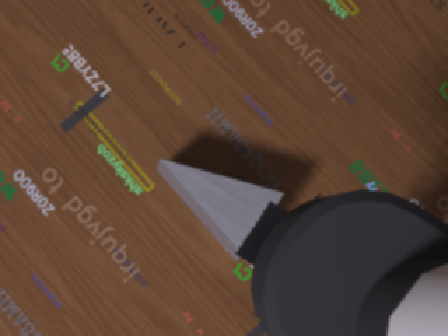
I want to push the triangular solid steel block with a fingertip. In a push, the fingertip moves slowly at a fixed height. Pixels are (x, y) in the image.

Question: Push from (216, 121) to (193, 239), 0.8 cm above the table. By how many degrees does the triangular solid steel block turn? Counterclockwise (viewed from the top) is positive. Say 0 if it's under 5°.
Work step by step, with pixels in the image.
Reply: In the image, it goes mostly down.
The center of mass is at (225, 207).
The push's line passes left of the center of mass.
Pushing down, left of the center of mass, turns it counterclockwise.
Answer: 73
